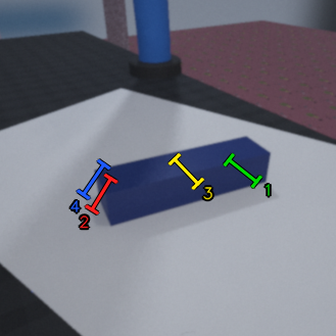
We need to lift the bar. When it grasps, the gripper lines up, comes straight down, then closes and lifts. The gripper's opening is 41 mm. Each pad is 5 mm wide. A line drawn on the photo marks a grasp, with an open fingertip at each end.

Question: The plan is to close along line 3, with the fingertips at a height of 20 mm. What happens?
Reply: It's held firmly, and lifts cleanly.
